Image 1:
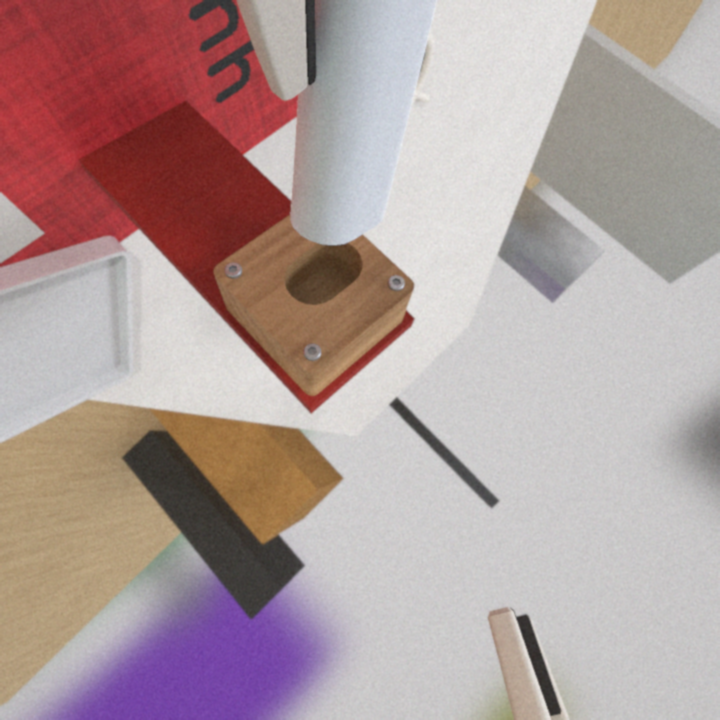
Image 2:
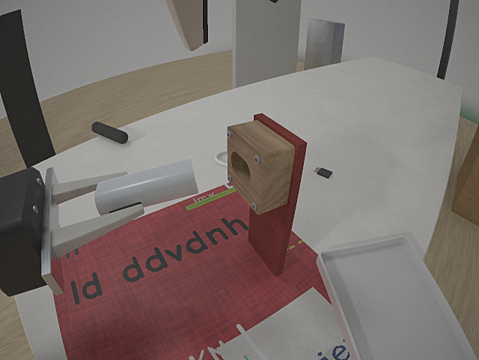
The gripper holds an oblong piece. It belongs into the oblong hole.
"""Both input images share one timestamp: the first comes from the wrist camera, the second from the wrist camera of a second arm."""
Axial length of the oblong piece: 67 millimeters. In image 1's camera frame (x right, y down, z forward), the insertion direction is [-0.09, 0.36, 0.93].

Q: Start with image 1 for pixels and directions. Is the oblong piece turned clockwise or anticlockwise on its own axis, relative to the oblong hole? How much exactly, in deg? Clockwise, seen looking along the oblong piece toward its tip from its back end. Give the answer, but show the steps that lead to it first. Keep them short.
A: Across its tip, its midline runs from [313, 196] to [365, 232]
Matched to the oblong hole, that would run from [314, 195] to [363, 233]
So it's rolled about 3° anticlockwise
Final answer: 3 degrees anticlockwise
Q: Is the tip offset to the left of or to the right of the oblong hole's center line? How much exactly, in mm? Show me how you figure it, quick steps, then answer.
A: Tip at [338, 214], oblong hole at [323, 271]
Gap along the axis ≈ 34.7 mm
Pushed straight in, it lands at [334, 280]
Its miss has a component of 10.8 px to the right
Scale that way ≈ 2.99 px/mm
Offset = 10.8 / 2.99 = 3.6 mm
Final answer: 3.6 mm right
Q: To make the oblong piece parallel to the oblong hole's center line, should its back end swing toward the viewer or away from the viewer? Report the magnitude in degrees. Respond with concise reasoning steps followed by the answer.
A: If it were straight, the oblong piece would be seen about 38° from end-on
It's seen about 54° from end-on
Its back end leans 54 - 38 = 16° away from the viewer, so its tip points toward the viewer
Final answer: 16 degrees toward
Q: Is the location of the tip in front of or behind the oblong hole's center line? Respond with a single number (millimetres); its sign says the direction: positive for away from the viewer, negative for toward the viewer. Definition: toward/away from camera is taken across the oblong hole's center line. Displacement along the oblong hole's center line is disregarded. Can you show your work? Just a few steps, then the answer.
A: Image 1: tip at [338, 214], oblong hole at [323, 271]
Image 2: tip at [194, 175], oblong hole at [240, 167]
Let g be the gap along the axis, d the offset away from image 1's camera, and s the offset to the right in image 1
s ≈ 3.6 mm
In image 1 it looks 15.2 mm out along the axis: 0.52 g + 0.85 d - 0.02 s = 15.2
In image 2 it looks 30.5 mm out along the axis: 0.91 g + 0.41 d + 0.05 s = 30.5
Solving: g = 34.8 mm, d = -3.3 mm
Final answer: -3.3
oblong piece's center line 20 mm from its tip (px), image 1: [349, 143]
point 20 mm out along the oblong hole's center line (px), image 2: [214, 175]
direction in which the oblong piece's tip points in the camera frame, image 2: [0.96, -0.25, 0.12]
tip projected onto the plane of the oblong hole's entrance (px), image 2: [240, 161]
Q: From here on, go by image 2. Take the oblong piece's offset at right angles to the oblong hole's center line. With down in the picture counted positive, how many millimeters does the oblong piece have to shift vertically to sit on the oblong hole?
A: 4.0 mm
